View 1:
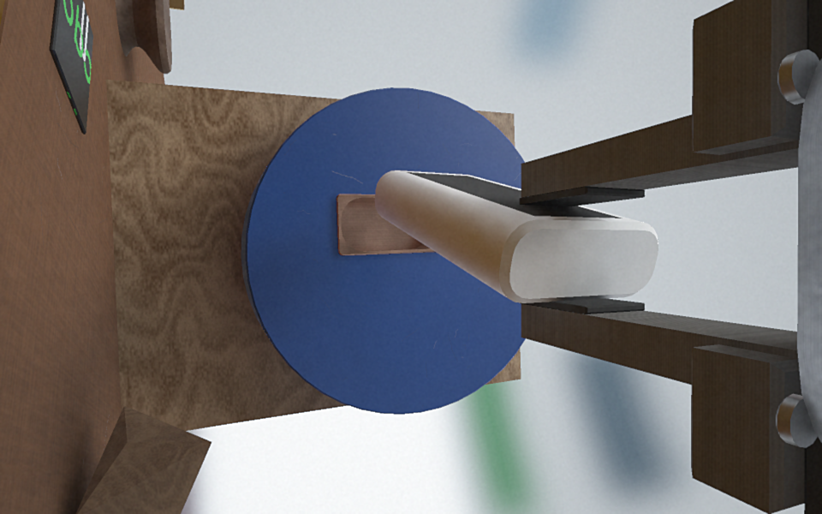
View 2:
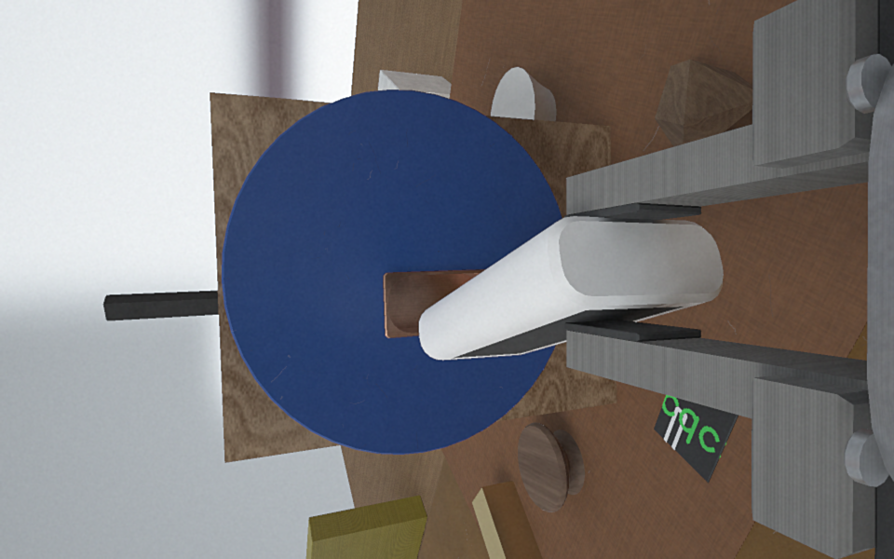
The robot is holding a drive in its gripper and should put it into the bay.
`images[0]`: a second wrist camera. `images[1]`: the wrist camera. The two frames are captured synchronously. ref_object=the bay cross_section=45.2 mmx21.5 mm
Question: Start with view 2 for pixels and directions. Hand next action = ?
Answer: Tilt the drive's back end 15° down in the image and 4° away from the camera, pivoting on its leading end. Move the drive 8 mm up in the image. Then guide it straight in.
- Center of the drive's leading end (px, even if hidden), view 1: [429, 196]
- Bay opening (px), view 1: [395, 224]
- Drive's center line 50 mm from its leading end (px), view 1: [506, 229]
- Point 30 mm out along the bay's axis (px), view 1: [423, 219]
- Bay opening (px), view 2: [445, 302]
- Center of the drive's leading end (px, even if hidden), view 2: [477, 331]
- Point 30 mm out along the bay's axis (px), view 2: [479, 306]
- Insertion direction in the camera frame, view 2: [-0.37, -0.01, 0.93]
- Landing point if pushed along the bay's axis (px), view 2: [442, 323]
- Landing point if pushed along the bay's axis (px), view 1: [397, 204]

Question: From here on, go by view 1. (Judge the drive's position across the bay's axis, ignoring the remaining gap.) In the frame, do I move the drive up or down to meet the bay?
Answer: down

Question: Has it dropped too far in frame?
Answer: No

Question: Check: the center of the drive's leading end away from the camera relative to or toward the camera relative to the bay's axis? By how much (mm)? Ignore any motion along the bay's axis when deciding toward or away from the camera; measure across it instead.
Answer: Away, 3 mm
